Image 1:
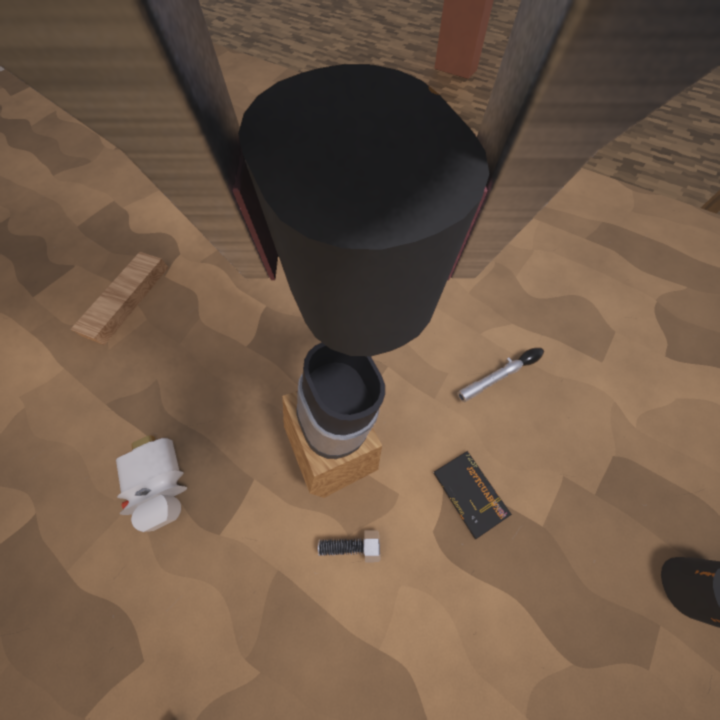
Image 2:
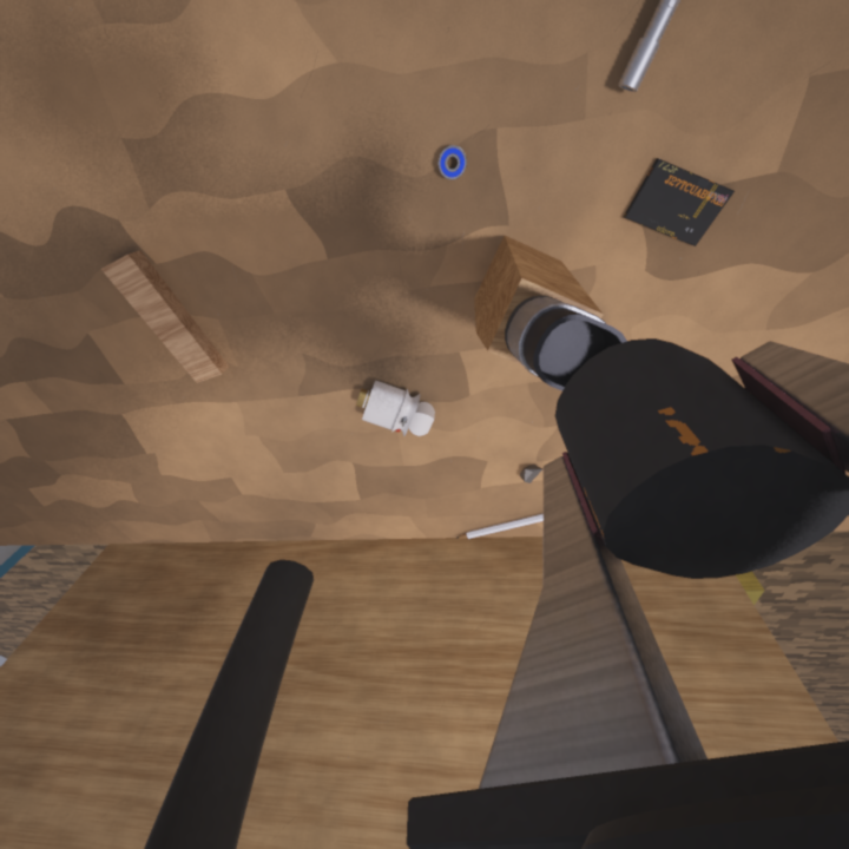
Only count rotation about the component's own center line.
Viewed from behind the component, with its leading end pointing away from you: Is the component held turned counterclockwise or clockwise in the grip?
Counterclockwise

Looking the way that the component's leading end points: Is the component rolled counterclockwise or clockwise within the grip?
Counterclockwise

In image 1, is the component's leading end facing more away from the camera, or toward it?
Away

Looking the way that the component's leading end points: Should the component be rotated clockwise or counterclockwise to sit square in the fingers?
Clockwise
